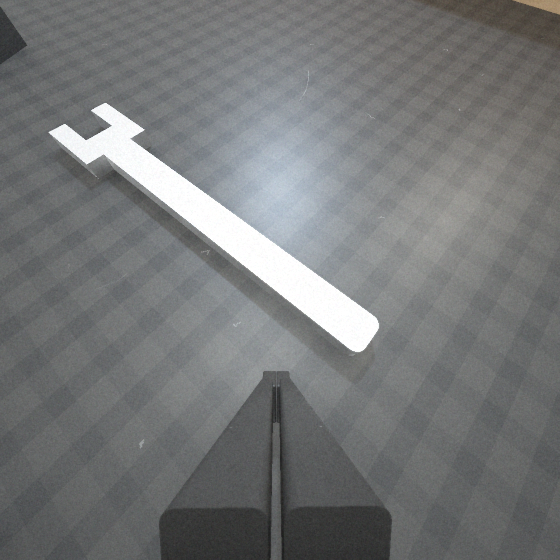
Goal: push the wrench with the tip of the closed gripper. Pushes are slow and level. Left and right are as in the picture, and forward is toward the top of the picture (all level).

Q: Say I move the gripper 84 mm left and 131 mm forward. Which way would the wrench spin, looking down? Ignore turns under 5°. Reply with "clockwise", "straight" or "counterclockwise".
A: straight

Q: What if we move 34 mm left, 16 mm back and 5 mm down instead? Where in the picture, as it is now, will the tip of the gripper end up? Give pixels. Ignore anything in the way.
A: [209, 421]

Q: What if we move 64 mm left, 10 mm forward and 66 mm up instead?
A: [70, 343]
